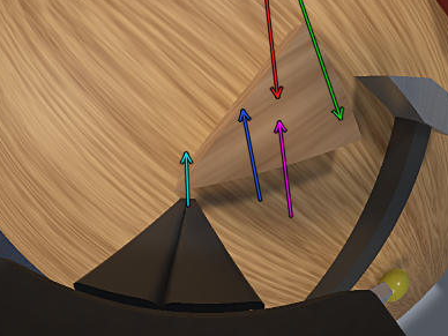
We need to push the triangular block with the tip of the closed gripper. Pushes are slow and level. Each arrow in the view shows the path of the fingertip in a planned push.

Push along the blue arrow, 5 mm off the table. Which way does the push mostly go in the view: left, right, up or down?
up

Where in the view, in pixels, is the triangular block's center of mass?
(282, 115)

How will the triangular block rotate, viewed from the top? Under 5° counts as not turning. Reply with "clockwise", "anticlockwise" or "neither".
clockwise
